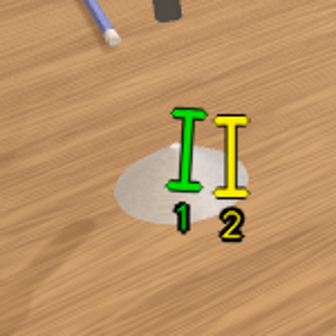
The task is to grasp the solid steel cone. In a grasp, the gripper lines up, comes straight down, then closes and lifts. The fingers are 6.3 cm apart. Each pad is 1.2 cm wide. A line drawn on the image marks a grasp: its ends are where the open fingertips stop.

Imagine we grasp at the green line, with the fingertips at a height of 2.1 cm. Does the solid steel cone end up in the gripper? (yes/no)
no
